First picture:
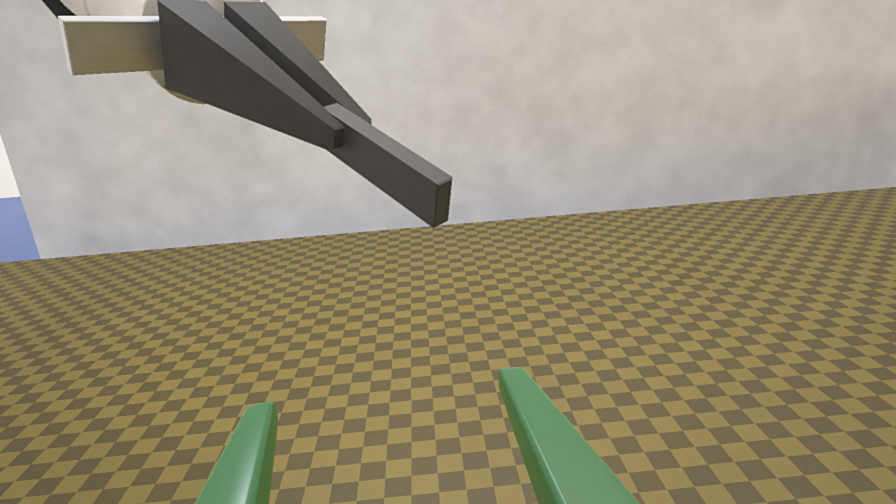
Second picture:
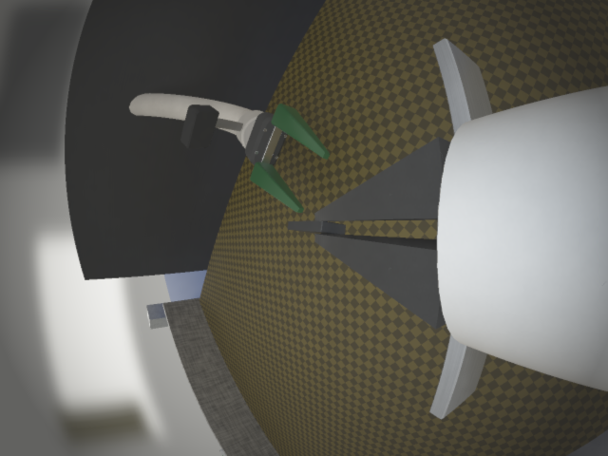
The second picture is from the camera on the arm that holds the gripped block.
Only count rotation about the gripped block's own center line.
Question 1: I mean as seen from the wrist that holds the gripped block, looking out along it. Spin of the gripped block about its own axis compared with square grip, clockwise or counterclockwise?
clockwise

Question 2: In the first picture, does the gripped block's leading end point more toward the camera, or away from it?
toward

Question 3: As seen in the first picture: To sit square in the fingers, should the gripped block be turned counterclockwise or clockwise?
clockwise

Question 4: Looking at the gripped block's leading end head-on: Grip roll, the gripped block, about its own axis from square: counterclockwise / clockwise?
counterclockwise

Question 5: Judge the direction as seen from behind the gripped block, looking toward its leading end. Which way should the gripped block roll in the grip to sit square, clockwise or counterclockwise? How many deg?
counterclockwise, 9 degrees
